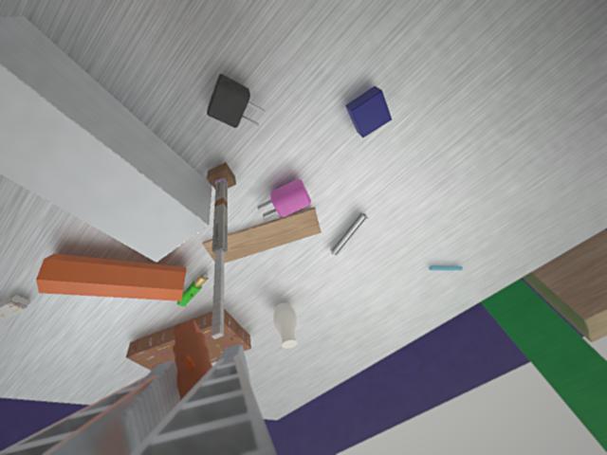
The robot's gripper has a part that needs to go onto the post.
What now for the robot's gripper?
Swing the part's back end 13 degrees left and 16 degrees to the far side, pivoting on its leading end. Turn it 12 degrees counterclockwise, as seen from its back end. Move the part 14.6 mm right and 13.3 mm to the far side. Then slide it straight on.
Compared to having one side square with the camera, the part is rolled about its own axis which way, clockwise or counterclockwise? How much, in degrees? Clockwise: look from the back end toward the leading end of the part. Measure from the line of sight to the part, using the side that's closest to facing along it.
counterclockwise, 16 degrees
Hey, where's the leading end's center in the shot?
(186, 328)
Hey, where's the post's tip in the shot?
(217, 336)
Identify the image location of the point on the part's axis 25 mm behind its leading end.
(195, 372)
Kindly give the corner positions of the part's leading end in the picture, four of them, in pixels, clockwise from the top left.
(172, 328), (192, 318), (199, 328), (180, 339)
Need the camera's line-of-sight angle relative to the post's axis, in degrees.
60 degrees
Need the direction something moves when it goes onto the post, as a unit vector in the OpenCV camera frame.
[-0.21, -0.63, 0.75]
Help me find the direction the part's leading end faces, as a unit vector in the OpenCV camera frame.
[-0.47, -0.39, 0.79]
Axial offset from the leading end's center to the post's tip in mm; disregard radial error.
3.2 mm
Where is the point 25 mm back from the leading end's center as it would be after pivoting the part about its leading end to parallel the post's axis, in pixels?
(179, 385)
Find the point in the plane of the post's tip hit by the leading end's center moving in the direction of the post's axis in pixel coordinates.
(187, 322)
